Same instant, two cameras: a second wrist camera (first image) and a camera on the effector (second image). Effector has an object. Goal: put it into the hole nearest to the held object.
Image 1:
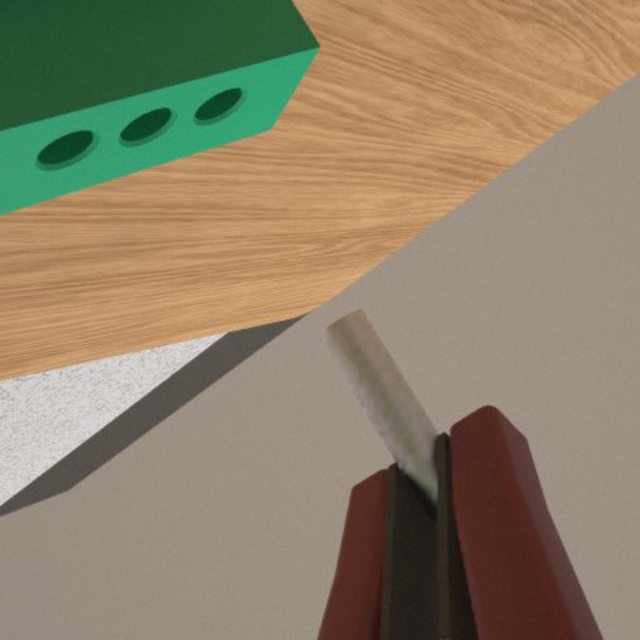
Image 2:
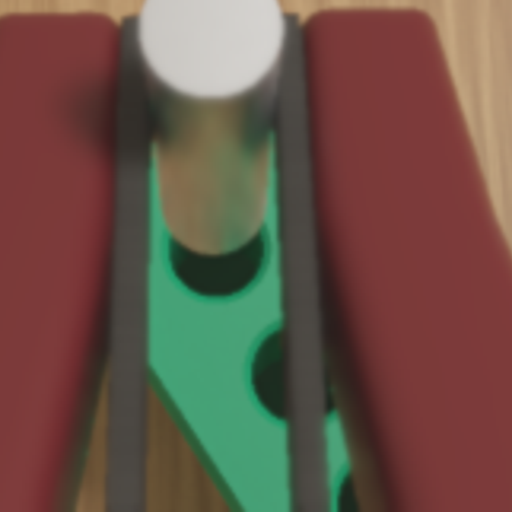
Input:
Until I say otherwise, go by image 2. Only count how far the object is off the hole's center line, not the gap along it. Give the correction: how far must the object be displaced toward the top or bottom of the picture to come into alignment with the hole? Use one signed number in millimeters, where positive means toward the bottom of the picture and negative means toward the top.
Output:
-4.1 mm
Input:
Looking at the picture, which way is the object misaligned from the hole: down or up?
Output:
Down
